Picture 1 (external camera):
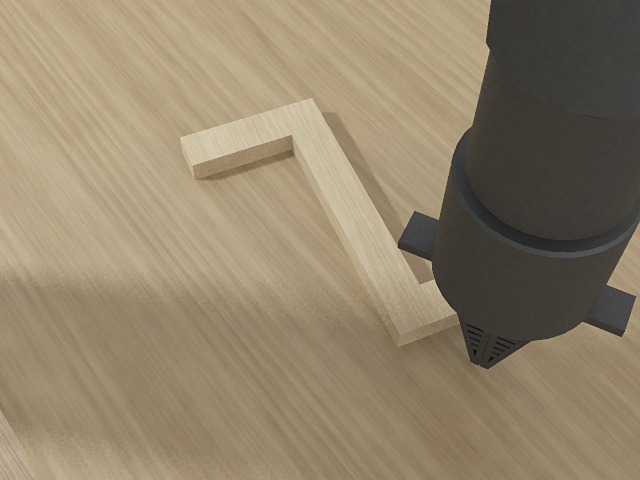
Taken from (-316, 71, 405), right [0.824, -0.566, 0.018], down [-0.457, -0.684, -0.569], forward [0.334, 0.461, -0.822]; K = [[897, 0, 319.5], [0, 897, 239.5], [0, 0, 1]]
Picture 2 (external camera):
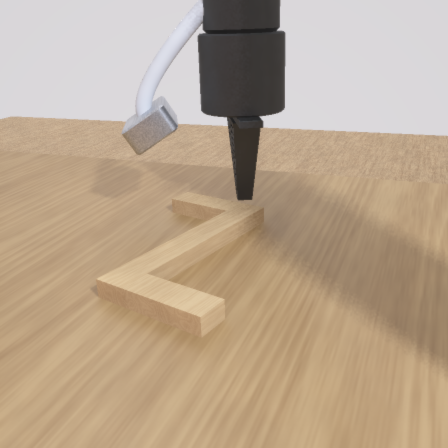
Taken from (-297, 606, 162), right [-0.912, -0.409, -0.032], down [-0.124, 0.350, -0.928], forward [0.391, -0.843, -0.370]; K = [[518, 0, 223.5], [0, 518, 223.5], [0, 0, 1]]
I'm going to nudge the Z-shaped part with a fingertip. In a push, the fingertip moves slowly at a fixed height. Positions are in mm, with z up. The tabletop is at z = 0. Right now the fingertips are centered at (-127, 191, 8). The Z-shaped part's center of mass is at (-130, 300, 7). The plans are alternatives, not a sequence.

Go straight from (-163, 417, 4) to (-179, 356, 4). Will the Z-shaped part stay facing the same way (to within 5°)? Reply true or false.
false

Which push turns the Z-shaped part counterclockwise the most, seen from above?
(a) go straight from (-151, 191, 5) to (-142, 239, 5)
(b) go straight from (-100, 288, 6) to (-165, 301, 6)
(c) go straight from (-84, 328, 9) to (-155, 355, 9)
(c)

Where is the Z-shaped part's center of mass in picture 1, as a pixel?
(351, 212)

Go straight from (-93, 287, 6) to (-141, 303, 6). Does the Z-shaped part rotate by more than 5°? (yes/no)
no

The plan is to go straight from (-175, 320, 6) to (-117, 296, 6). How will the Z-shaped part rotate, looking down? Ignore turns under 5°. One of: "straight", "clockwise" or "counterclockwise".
straight

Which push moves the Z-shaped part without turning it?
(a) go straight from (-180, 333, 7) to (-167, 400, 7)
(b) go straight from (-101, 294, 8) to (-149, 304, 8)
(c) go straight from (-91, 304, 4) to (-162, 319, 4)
(b)
